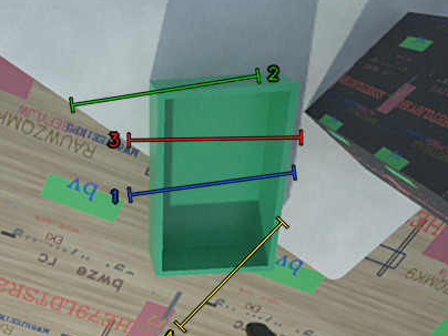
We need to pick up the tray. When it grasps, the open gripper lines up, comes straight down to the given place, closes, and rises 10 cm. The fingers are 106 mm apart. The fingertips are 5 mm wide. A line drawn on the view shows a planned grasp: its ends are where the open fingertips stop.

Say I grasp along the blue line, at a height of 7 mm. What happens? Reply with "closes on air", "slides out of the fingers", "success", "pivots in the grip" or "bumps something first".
success
